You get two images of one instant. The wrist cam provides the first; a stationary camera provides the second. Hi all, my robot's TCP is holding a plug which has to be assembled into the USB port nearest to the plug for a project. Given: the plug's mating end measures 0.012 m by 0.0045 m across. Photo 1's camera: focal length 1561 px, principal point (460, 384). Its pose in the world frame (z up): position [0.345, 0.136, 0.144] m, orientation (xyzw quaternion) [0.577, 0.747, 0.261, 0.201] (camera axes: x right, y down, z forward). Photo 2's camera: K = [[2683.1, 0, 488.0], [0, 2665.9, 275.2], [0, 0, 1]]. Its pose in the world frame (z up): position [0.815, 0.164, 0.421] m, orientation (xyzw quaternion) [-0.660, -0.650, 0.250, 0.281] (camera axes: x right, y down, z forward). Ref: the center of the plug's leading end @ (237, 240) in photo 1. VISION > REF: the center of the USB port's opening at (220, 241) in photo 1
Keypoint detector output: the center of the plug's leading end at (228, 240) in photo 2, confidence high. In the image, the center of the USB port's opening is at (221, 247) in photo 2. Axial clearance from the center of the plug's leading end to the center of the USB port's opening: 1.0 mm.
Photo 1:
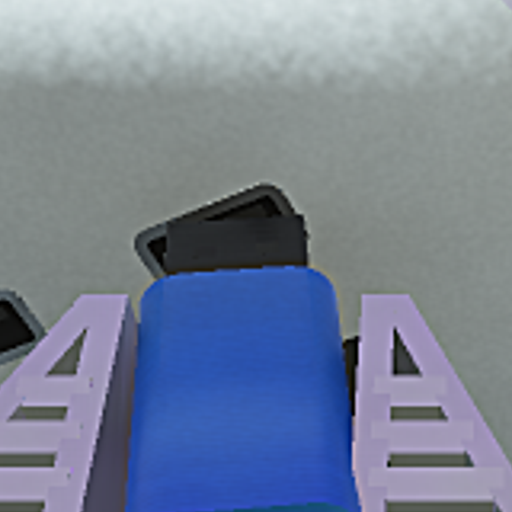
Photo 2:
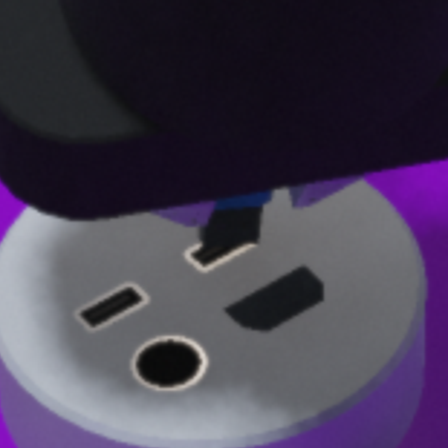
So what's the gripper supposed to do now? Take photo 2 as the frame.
Tilt the plug's back end 7° to the left and 5° nearer to the camera, pivoting on its tip. Twist it 24° anticlockwise, as seen from its back end. Shift the plug 2 mm to the left and 1 mm nearer to the camera. Then guide it straight in.
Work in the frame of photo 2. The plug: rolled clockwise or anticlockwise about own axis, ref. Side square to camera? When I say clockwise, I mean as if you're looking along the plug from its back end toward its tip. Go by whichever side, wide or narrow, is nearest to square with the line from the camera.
Anticlockwise
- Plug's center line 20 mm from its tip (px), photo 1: (241, 366)
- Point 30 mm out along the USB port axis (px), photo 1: (172, 463)
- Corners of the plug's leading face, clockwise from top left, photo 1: (166, 222), (304, 213), (307, 257), (172, 266)
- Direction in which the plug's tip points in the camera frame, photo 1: [-0.13, -0.57, 0.81]
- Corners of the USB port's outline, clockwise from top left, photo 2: (188, 254), (238, 227), (253, 241), (203, 268)
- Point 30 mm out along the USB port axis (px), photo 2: (215, 141)
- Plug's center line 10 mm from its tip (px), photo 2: (232, 202)
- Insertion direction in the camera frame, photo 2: [-0.03, 0.70, 0.72]
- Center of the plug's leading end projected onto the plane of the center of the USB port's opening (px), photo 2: (228, 243)
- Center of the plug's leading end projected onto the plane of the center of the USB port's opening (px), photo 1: (239, 233)
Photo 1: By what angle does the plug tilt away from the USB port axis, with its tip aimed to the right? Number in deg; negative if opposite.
-6
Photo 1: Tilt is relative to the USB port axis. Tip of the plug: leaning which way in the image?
Left
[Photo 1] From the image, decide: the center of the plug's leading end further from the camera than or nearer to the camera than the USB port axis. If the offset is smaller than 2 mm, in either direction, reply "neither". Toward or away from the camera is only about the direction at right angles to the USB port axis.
neither
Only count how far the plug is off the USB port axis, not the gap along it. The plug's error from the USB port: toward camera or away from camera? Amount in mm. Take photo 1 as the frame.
Toward camera, 1 mm.
